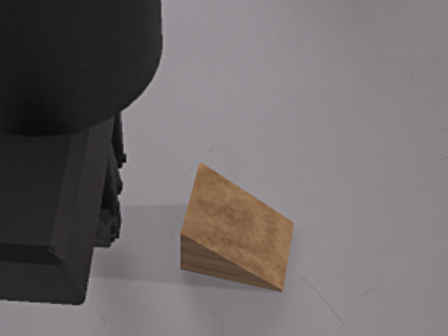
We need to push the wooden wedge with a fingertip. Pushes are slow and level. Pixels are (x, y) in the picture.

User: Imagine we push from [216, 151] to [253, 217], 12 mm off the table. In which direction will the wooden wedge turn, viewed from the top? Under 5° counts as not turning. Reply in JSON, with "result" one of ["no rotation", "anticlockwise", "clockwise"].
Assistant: {"result": "clockwise"}
